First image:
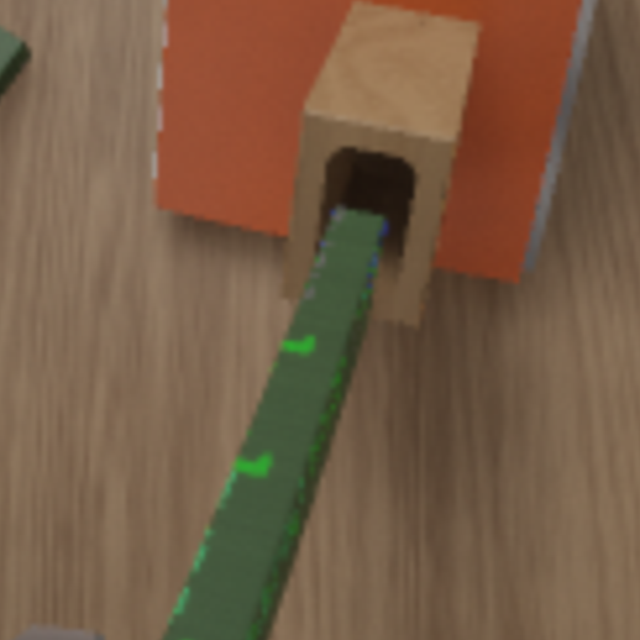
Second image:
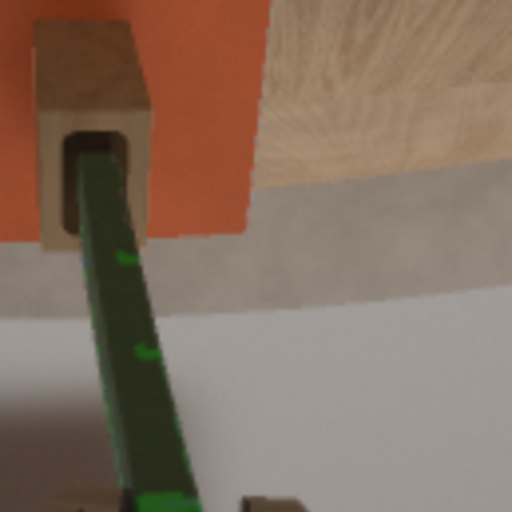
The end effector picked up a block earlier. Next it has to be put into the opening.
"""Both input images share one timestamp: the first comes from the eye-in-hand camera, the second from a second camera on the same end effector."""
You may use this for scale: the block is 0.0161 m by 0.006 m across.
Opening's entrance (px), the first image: (363, 225)
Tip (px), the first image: (351, 268)
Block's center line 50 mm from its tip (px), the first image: (236, 596)
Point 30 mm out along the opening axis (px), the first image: (309, 385)
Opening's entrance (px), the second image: (94, 185)
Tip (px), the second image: (97, 195)
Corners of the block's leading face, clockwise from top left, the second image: (78, 152), (118, 151), (116, 236), (78, 237)
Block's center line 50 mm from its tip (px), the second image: (146, 452)
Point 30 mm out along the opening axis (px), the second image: (115, 312)
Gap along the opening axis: 6.0 mm
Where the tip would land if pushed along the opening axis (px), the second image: (94, 173)
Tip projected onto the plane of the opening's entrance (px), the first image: (361, 240)
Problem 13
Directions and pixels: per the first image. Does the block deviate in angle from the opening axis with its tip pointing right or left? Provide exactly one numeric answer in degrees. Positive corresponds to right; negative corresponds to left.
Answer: 0
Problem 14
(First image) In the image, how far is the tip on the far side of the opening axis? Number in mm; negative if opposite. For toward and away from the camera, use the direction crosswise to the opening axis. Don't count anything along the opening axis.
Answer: 2.2
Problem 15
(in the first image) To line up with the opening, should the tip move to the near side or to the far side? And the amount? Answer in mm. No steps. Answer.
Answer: Near side, 2.2 mm
